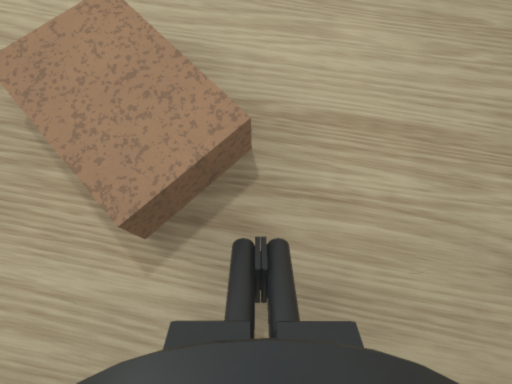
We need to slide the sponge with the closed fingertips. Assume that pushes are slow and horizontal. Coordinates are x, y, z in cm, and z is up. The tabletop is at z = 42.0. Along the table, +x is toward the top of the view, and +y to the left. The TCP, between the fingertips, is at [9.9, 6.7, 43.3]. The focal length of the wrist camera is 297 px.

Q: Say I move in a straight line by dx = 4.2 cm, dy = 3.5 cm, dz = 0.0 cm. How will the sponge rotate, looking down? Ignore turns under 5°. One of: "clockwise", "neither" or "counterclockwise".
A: neither
